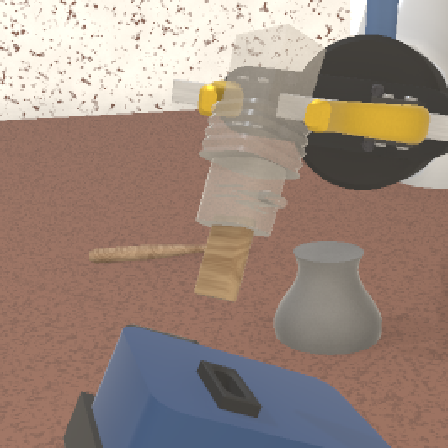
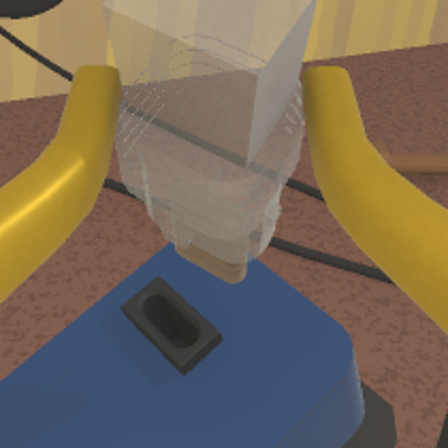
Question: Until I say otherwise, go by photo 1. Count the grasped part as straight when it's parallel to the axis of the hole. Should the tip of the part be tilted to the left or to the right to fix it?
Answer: The tip should be tilted to the left.
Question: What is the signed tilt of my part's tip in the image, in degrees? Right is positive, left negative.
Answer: 9°
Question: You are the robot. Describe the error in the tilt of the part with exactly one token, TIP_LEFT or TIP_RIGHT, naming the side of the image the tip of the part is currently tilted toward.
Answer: TIP_RIGHT
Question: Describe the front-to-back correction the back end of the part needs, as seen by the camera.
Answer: Leaning toward the camera
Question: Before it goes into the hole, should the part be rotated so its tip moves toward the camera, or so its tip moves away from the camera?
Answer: It should be rotated so its tip moves away from the camera.
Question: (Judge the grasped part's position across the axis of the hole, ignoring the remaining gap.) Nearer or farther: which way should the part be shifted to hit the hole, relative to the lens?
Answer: Nearer
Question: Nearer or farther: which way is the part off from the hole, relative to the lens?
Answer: Farther
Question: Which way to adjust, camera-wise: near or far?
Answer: Near.
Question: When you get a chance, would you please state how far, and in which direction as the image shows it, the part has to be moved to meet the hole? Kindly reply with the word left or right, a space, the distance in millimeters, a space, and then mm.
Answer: right 14 mm
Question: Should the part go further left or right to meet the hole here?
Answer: right
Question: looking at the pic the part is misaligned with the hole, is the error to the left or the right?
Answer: to the left
